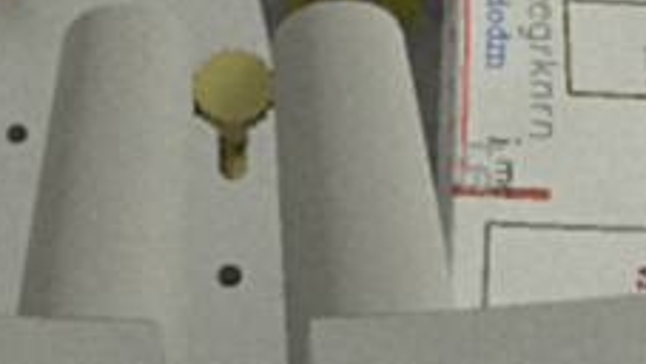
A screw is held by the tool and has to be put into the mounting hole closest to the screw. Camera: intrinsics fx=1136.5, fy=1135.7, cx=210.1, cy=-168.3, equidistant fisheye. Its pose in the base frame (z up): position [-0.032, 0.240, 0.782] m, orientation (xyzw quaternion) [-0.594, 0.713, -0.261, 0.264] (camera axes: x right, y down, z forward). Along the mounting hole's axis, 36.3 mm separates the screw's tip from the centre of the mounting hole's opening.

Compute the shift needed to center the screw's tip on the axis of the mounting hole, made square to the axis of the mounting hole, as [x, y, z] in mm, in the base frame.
[2.5, 1.8, 0.0]

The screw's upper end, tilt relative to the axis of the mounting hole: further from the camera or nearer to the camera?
nearer

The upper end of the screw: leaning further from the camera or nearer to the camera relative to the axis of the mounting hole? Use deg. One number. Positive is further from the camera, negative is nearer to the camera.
-5

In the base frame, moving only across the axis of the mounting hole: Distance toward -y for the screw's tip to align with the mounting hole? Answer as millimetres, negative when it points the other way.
-2
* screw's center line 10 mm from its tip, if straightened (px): (227, 120)

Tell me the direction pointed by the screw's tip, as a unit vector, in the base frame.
[0.09, 0.04, -0.99]
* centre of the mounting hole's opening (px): (229, 276)
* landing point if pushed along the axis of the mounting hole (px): (246, 291)

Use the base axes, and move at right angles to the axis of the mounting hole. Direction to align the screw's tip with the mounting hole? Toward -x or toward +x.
+x
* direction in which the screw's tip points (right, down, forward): [0.01, 0.62, 0.78]
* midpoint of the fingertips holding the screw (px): (232, 45)

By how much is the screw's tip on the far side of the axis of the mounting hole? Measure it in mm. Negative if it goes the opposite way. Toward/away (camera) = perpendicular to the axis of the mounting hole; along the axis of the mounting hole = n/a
-2

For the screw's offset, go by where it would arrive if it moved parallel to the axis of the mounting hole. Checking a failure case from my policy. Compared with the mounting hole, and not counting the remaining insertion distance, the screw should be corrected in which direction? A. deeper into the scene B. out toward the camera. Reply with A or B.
A

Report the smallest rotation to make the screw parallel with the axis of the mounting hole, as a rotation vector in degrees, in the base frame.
[-2, 5, 0]
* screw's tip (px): (232, 168)
